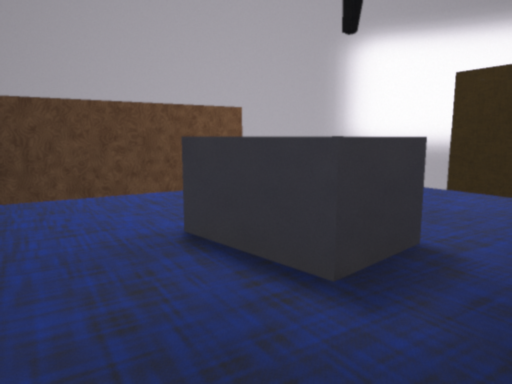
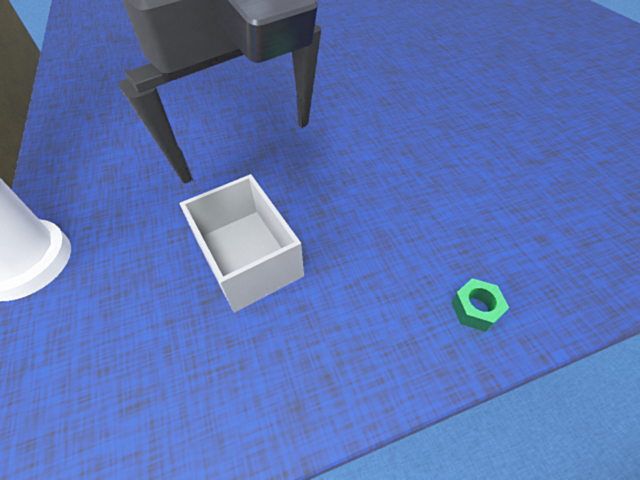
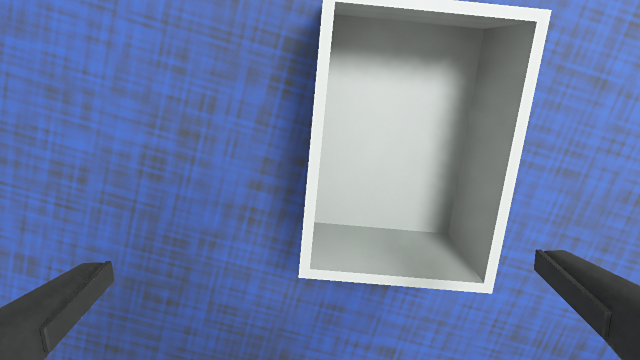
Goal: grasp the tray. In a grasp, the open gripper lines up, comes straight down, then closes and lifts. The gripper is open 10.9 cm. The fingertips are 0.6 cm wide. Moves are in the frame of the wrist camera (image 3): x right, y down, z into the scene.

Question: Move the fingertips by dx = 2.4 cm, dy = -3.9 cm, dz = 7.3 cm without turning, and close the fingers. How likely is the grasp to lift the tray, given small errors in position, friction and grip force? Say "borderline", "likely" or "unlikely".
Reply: likely

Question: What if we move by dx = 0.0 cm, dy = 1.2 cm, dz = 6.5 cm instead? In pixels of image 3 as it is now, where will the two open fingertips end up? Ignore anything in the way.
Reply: (185, 267) and (459, 260)

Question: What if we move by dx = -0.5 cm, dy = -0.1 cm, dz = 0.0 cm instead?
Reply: (95, 267) and (516, 255)
